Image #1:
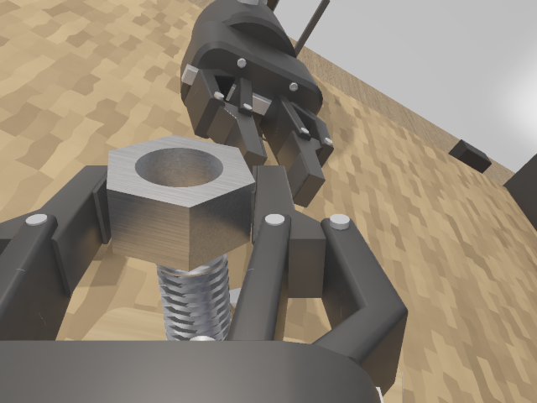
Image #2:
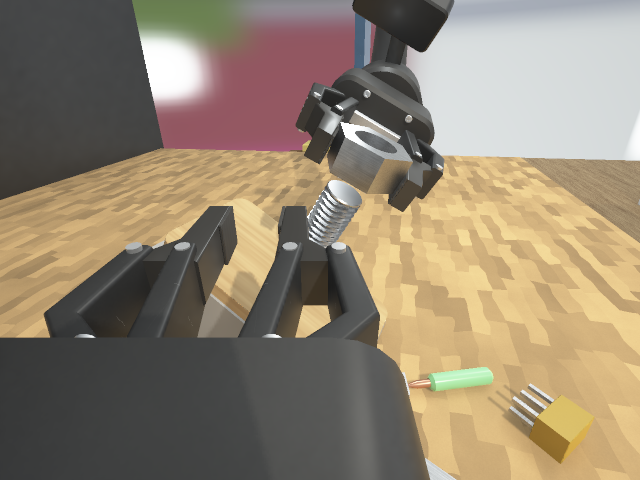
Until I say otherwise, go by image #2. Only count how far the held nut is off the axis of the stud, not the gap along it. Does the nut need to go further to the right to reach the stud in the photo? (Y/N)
N

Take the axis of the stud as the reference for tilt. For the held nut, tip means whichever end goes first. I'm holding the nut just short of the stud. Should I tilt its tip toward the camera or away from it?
Away from the camera.

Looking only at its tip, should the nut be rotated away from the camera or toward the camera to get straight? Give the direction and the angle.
Away from the camera, 2°

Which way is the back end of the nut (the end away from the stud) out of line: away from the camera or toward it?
Away from the camera

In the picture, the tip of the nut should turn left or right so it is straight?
left

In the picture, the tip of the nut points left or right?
right

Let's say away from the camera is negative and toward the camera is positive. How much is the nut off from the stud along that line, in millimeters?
-3.9 mm

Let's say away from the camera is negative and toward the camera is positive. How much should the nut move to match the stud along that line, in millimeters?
+3.9 mm

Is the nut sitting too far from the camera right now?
Yes
